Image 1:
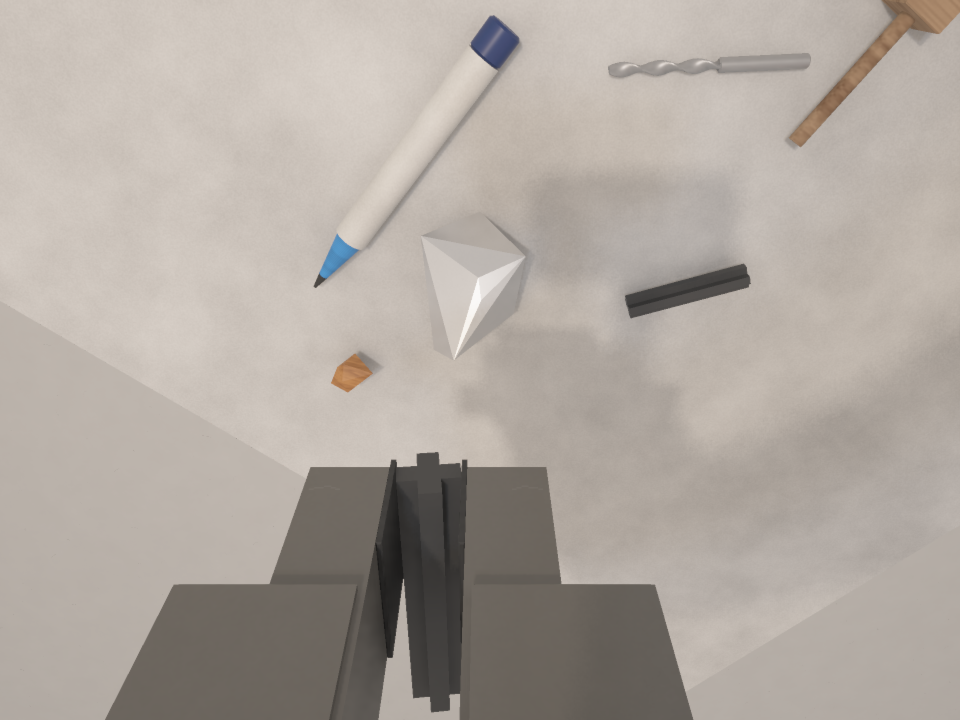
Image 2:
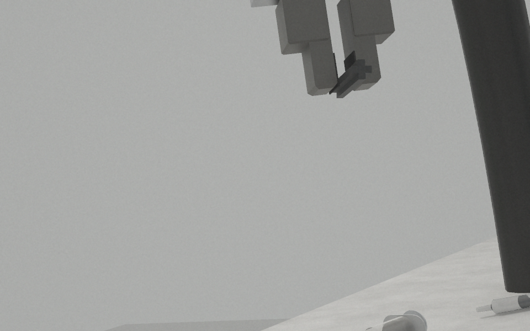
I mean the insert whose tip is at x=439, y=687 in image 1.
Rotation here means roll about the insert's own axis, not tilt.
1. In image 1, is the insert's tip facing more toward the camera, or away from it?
Away
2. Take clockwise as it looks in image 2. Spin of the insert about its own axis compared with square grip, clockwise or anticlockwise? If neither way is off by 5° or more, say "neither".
Clockwise
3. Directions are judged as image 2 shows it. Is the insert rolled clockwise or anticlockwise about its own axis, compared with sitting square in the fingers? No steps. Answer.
Clockwise
